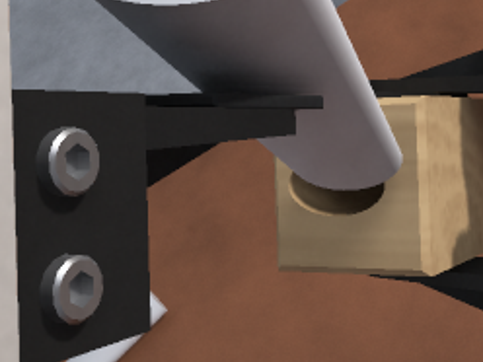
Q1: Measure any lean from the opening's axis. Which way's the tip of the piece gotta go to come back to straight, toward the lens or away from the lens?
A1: Toward
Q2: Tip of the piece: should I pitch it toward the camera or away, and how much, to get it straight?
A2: Toward, 20°
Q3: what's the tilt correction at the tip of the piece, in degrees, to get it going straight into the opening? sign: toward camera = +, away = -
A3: +20°
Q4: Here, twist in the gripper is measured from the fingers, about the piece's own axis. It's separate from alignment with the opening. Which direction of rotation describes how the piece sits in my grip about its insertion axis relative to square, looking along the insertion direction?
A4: Clockwise
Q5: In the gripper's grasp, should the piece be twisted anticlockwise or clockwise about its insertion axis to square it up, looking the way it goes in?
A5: Anticlockwise
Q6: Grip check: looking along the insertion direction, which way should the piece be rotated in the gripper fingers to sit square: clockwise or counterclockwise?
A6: Counterclockwise
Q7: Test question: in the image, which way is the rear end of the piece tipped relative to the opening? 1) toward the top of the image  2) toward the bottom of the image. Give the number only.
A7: 1
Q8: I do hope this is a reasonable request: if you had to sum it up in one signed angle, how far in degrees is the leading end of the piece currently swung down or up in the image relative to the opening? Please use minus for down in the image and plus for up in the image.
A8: -12°
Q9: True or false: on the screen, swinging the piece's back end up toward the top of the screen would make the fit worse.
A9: True
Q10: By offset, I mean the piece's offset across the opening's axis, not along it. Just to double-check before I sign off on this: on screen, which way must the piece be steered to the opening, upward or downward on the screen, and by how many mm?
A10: Downward, 4.6 mm
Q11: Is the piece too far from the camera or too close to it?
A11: Too close to the camera, by 7.1 mm.
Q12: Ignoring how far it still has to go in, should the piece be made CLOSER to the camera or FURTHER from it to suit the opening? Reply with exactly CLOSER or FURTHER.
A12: FURTHER
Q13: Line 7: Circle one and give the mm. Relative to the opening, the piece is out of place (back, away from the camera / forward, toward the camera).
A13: Forward, toward the camera, 7.1 mm
